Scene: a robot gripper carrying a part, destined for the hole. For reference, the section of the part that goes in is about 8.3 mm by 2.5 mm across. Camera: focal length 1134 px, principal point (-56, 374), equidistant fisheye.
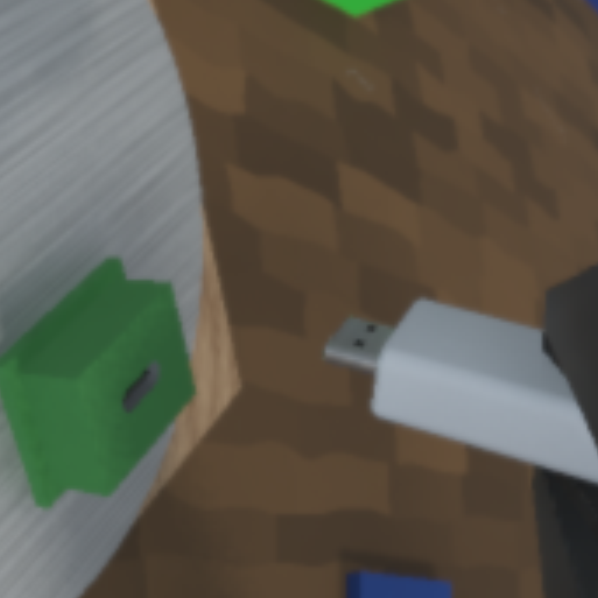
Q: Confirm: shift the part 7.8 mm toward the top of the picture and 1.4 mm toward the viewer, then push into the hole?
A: No. That move goes the wrong way. Tilt the part's rear end 9° toward the top of the picture and 6° toward the viewer, pivoting on its tip. Twist it 5° anticlockwise, as seen from its rear end. Move the part 7.8 mm toward the bottom of the picture and 1.4 mm toward the viewer. Then guide it straight in.

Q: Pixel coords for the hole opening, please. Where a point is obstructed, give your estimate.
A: (141, 387)

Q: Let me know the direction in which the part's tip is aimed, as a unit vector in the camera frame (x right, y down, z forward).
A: [-0.78, -0.26, 0.57]

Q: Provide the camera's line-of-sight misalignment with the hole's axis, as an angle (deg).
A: 59

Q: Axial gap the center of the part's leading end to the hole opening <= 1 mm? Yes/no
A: no

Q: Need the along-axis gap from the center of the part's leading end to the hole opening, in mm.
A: 23.4

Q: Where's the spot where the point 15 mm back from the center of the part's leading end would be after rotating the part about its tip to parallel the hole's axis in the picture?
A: (467, 351)

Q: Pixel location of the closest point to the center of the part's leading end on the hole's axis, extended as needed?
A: (324, 410)

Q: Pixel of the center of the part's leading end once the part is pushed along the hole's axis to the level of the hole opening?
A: (154, 322)
